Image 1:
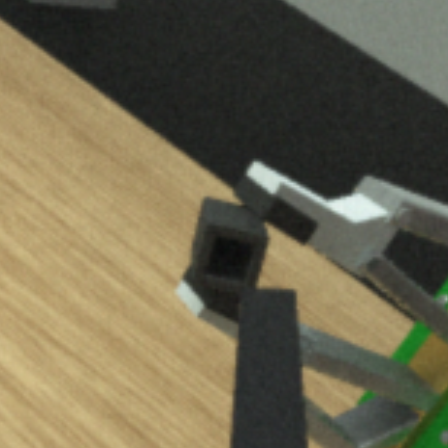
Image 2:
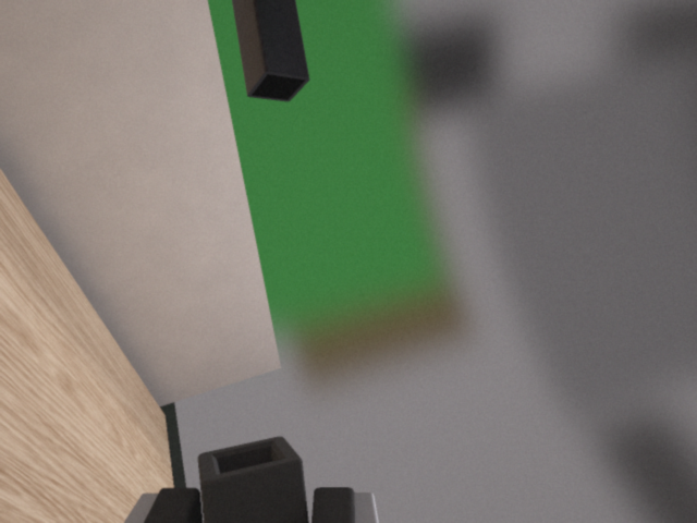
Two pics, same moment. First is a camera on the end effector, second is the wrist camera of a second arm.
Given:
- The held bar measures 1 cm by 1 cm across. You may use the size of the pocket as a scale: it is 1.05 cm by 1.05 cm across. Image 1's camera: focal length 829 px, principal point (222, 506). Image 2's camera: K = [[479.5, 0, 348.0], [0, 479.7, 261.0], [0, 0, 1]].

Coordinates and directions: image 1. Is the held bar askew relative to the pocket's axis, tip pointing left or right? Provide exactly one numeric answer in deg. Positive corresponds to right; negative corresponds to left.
5.5

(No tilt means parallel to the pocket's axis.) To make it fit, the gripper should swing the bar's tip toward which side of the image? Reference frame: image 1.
Left

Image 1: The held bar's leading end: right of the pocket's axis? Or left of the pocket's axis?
right

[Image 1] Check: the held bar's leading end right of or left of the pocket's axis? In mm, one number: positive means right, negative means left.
5.2

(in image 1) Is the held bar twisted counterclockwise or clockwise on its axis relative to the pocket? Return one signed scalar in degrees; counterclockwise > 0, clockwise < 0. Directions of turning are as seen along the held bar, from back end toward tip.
14.1

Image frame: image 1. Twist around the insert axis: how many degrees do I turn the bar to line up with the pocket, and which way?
14.1°, clockwise

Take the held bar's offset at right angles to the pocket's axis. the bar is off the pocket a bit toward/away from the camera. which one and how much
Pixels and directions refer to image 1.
toward, 12.6 mm

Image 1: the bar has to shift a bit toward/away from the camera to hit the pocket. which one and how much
away, 12.6 mm

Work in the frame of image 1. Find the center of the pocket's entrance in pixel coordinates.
(230, 260)

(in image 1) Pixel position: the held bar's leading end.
(267, 314)

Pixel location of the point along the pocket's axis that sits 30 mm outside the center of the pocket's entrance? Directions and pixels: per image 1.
(238, 303)

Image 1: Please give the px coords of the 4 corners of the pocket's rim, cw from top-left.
(216, 236), (255, 245), (245, 283), (206, 275)

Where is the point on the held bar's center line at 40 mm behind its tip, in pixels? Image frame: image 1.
(267, 424)

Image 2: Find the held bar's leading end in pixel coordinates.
(278, 87)

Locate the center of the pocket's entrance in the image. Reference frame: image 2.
(247, 456)

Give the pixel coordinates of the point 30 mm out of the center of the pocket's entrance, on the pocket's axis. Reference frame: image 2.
(230, 293)

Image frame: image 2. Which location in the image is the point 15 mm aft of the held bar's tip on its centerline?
(266, 20)

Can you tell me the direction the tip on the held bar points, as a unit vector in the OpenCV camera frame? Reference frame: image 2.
[0.18, 0.98, -0.13]

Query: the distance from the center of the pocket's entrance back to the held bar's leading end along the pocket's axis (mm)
70.4 mm

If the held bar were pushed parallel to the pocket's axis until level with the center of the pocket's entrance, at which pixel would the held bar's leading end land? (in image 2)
(316, 438)

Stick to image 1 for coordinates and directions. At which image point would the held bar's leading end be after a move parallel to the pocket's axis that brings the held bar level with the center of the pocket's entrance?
(240, 207)
